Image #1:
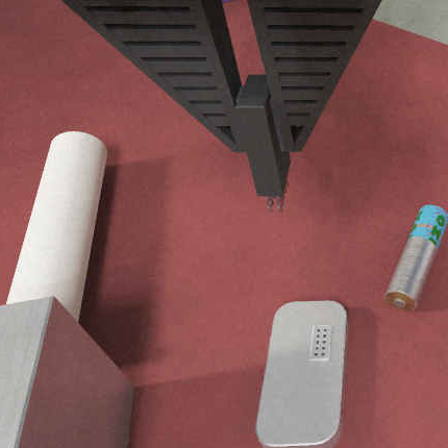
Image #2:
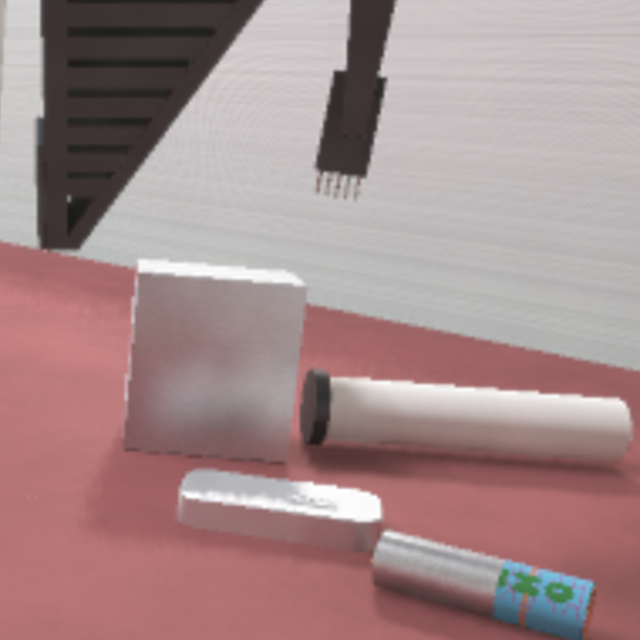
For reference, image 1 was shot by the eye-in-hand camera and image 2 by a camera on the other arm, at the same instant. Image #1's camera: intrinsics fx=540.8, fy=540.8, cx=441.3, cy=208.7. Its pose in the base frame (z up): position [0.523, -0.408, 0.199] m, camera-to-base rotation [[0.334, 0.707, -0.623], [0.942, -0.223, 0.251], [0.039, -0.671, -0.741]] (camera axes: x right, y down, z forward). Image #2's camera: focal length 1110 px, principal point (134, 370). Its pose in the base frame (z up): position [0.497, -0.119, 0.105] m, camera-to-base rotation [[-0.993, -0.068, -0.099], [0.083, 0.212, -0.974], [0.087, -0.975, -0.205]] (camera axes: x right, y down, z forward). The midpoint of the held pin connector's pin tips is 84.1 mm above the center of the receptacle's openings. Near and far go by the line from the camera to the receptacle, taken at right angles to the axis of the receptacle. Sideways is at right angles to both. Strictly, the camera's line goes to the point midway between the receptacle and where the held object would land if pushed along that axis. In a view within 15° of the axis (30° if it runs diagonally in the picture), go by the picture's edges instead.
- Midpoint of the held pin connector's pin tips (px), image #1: (278, 197)
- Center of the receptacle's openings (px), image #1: (320, 341)
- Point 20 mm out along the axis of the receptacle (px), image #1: (313, 314)
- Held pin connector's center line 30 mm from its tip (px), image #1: (257, 98)
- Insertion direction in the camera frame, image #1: [-0.04, 0.67, 0.74]
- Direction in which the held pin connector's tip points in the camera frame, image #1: [-0.05, 0.73, 0.68]
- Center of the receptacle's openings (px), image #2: (312, 500)
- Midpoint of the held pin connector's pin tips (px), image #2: (335, 197)
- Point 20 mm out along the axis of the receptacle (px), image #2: (320, 431)
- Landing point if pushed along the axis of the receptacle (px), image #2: (298, 498)
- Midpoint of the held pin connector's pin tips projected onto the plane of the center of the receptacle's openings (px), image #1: (320, 351)

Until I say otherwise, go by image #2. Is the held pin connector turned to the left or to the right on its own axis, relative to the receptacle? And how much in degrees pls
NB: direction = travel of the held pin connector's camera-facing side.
0 deg

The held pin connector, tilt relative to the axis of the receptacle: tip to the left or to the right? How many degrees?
Left, 5 deg

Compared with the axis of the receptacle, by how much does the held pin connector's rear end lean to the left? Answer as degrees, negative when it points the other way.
-5

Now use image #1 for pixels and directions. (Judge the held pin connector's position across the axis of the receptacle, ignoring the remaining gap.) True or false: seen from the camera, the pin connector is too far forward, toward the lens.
True

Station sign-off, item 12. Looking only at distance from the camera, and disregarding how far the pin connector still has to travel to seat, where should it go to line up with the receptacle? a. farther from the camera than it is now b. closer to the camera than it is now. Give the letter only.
a
